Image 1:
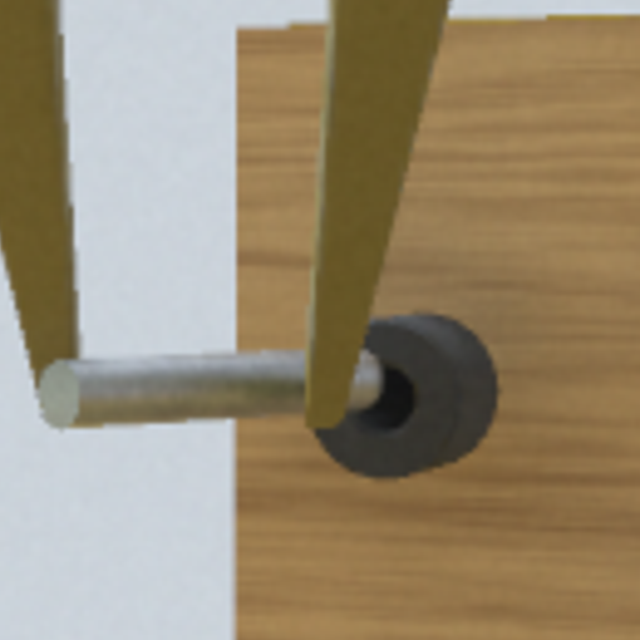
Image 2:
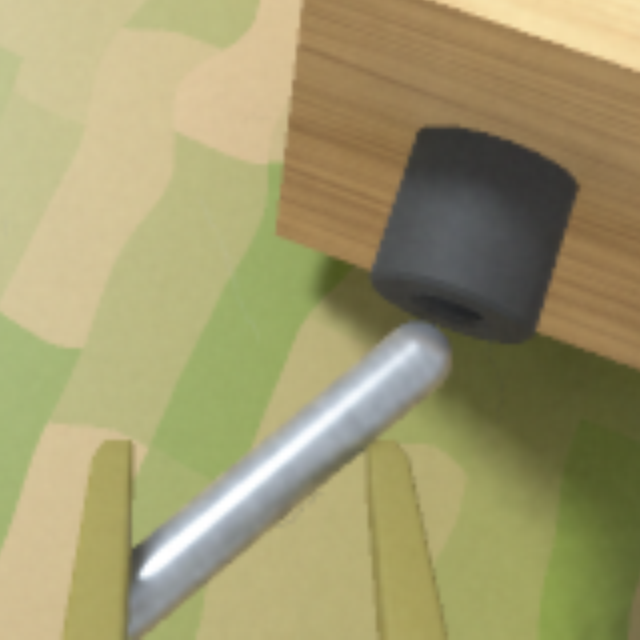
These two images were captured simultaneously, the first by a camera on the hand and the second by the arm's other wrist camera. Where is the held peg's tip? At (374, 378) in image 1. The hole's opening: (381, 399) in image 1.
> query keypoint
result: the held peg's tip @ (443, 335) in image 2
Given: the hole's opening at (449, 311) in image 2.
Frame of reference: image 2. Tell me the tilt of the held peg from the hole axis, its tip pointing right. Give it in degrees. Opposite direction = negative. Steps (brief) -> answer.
Tip at (443, 335)
20 mm back along its center line: (213, 529)
If it were straight, that would be at (349, 632)
The difference has a component of 161.9 px left
At about 15.58 px/mm, that's 161.9 / 15.58 = 10.4 mm
Its rear end leans asin(10.4 / 20) = 31° that way, so its tip points right
So: +31
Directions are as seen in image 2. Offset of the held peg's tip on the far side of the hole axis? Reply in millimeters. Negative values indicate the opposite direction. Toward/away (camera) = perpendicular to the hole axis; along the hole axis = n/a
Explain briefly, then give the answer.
Image 2: tip at (443, 335), hole at (449, 311)
Image 1: tip at (374, 378), hole at (381, 399)
Let g be the gap along the axis, d the offset away from image 2's camera, and s the offset to the right in image 2
s ≈ 0.1 mm
In image 2 it looks 1.7 mm out along the axis: 0.97 g + 0.22 d = 1.7
In image 1 it looks -1.6 mm across the axis (down is positive): 0.98 d + 0.17 s = -1.6
Solving: g = 2.1 mm, d = -1.6 mm
So: -1.6
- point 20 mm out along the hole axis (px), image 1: (296, 415)
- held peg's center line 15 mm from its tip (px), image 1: (214, 386)
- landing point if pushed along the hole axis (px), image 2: (452, 306)
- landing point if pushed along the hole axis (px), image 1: (383, 377)
